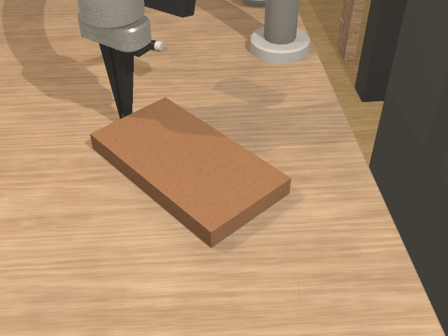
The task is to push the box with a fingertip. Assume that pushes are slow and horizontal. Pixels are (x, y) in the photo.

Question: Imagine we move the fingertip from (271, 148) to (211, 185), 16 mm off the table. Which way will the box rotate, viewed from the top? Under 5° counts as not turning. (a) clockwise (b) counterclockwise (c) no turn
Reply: a
